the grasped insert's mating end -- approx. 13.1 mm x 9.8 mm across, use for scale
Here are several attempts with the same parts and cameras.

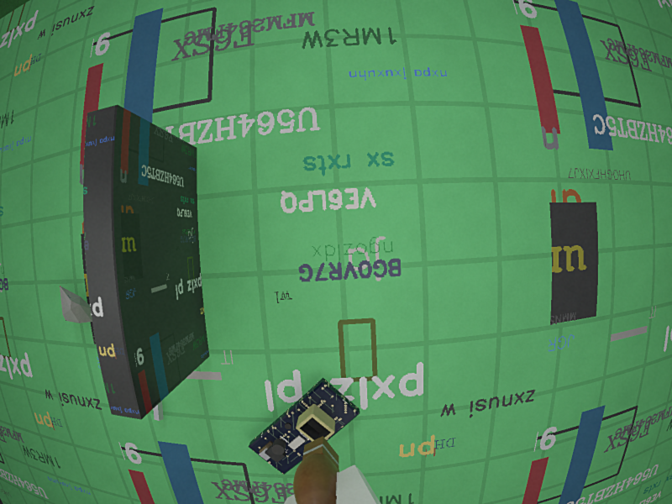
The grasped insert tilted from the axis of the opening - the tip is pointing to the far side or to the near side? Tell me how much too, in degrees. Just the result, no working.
far side, 0.6 degrees
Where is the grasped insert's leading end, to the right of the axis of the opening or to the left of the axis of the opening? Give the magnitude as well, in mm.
right, 4.5 mm
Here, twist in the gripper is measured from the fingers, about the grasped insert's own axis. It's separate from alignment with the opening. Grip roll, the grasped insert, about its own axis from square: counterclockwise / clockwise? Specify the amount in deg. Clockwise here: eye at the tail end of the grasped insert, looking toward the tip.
clockwise, 4.2 degrees

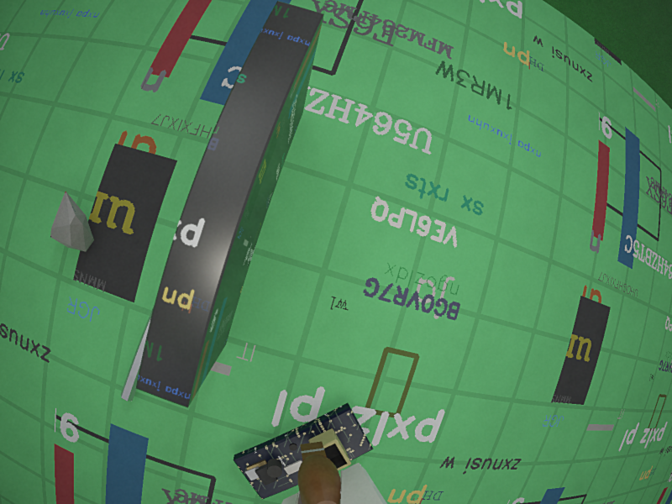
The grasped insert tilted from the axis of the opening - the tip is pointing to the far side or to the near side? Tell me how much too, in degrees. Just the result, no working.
0.0 degrees
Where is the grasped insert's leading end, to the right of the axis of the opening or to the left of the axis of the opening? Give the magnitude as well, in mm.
left, 7.9 mm
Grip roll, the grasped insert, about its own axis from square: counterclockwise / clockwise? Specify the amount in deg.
clockwise, 30.7 degrees

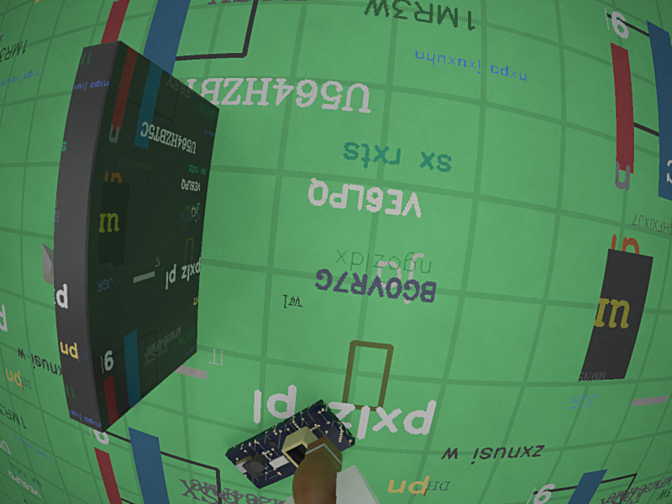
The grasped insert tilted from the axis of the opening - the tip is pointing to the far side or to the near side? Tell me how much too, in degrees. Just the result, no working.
far side, 2.2 degrees
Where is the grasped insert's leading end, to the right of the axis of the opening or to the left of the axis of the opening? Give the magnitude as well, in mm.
right, 9.4 mm
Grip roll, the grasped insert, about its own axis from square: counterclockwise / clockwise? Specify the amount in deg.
clockwise, 1.2 degrees

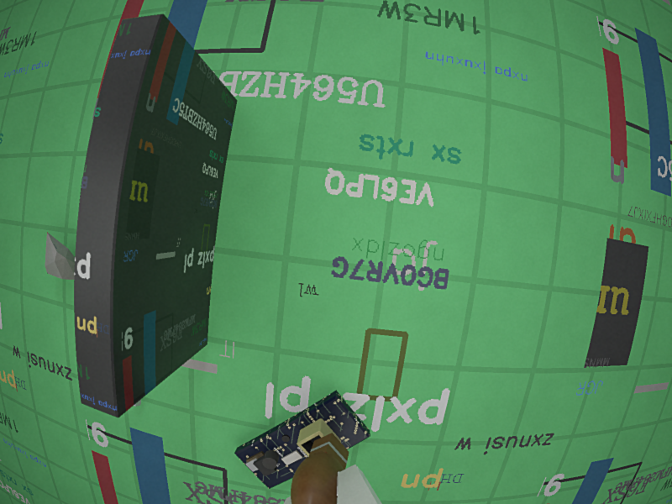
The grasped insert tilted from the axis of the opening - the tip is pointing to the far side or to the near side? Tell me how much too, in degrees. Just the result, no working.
near side, 5.7 degrees
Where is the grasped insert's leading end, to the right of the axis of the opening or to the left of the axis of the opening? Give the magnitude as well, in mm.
right, 5.7 mm
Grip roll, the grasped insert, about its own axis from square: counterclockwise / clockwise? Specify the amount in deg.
0.0 degrees

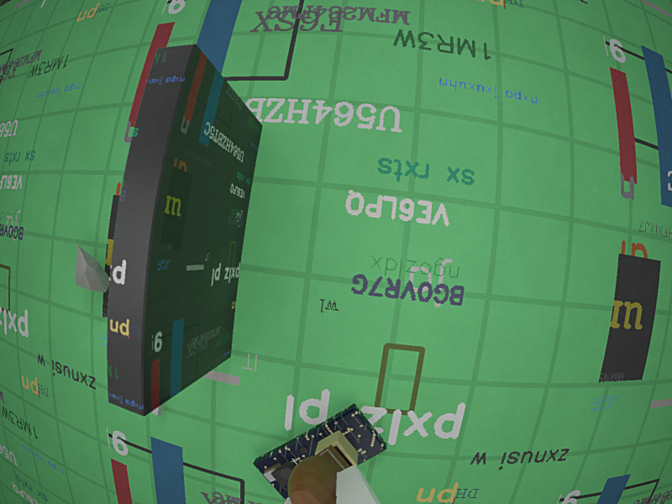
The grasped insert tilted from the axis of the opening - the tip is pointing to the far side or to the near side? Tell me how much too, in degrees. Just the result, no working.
far side, 8.2 degrees
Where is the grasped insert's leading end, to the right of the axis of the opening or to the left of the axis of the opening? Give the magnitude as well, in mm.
left, 1.7 mm
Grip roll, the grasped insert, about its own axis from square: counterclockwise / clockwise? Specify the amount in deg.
counterclockwise, 5.0 degrees

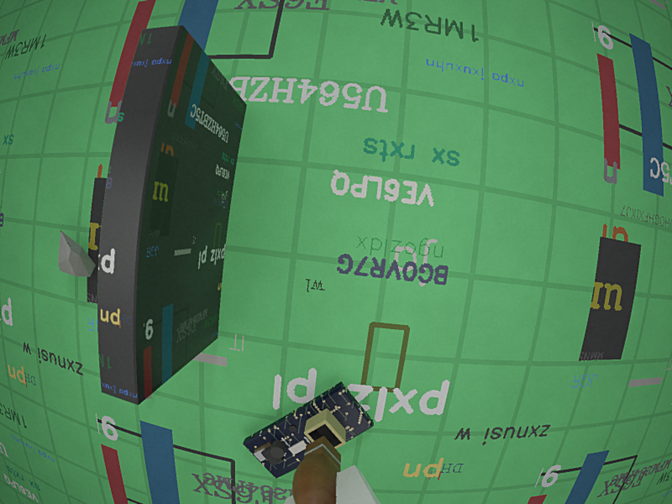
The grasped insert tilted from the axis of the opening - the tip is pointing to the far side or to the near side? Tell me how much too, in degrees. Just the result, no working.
0.0 degrees
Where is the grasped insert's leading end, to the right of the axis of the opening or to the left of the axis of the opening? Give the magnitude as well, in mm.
0.0 mm
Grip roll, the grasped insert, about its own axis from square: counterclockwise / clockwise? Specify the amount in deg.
0.0 degrees

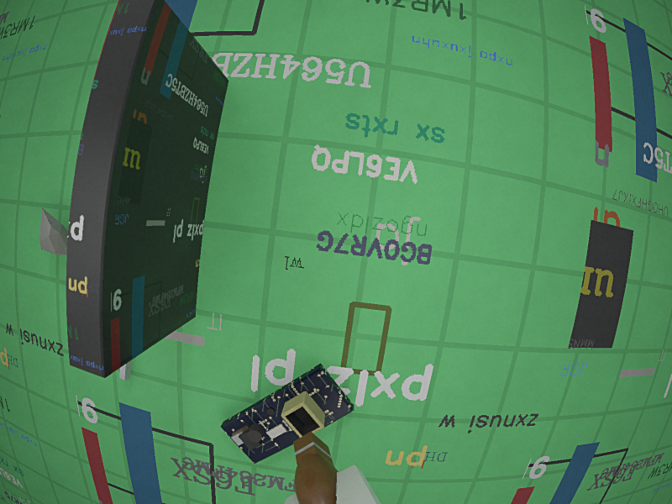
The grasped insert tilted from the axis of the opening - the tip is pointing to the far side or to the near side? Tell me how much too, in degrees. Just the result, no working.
near side, 8.0 degrees
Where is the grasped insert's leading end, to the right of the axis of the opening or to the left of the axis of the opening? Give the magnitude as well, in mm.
right, 5.2 mm
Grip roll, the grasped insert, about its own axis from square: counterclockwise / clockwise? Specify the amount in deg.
clockwise, 1.2 degrees
